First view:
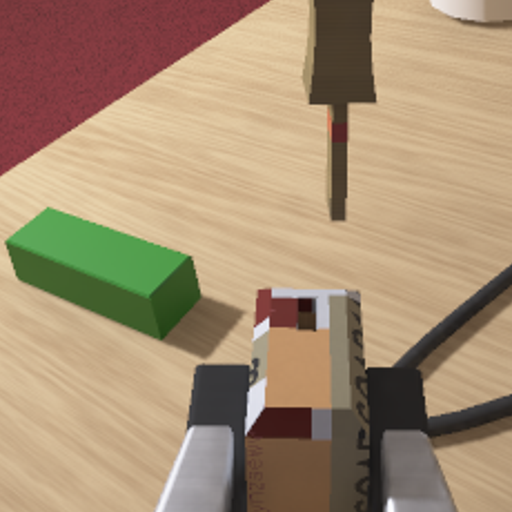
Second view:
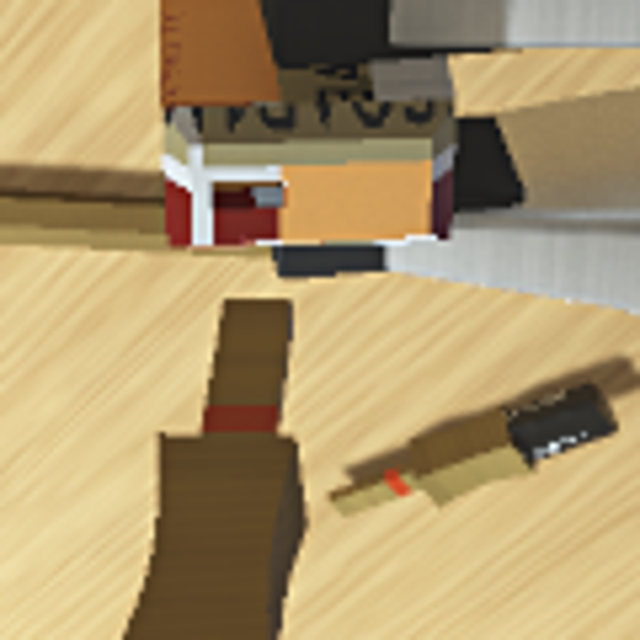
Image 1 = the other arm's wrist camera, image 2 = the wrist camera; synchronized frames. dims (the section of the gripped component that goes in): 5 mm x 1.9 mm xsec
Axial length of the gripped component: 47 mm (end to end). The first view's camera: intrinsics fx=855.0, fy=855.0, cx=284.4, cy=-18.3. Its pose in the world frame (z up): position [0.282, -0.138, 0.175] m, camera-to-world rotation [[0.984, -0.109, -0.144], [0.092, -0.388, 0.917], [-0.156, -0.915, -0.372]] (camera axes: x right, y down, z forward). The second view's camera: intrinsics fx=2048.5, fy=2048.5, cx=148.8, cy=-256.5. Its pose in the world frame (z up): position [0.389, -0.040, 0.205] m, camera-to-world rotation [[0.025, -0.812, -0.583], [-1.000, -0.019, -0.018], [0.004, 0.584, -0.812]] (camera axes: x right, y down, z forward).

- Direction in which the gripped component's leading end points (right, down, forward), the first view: [0.00, 0.97, 0.24]
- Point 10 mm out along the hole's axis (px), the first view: (308, 253)
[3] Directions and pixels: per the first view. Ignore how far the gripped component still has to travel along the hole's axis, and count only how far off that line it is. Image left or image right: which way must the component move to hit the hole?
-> Image left
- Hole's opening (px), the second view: (247, 195)
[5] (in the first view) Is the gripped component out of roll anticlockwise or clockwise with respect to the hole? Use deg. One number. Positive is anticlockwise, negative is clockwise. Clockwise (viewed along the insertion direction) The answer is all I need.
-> 6
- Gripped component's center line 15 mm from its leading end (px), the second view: (235, 467)
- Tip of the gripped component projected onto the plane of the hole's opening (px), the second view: (247, 161)
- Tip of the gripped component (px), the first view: (336, 211)
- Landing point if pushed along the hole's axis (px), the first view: (333, 314)
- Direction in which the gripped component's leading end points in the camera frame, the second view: [0.15, -0.45, 0.88]
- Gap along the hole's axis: 16.5 mm
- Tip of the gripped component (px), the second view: (259, 307)
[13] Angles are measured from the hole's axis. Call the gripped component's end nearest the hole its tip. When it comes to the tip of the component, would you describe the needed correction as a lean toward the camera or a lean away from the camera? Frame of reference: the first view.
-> Away
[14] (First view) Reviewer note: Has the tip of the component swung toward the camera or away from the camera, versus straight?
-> The tip has swung 9° toward the camera.
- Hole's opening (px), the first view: (307, 313)
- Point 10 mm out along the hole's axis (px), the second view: (254, 281)
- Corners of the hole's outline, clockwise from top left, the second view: (211, 183), (283, 181), (283, 206), (212, 209)
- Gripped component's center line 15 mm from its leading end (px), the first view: (337, 97)
